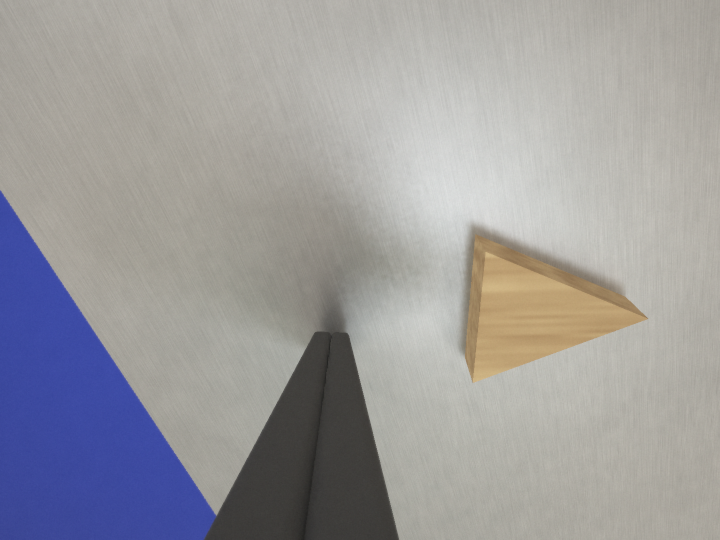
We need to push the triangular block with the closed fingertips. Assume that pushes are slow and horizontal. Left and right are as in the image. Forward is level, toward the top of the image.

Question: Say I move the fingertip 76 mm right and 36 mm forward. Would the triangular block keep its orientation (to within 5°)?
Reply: No

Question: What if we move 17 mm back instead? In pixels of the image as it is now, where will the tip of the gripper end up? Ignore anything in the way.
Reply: [332, 382]
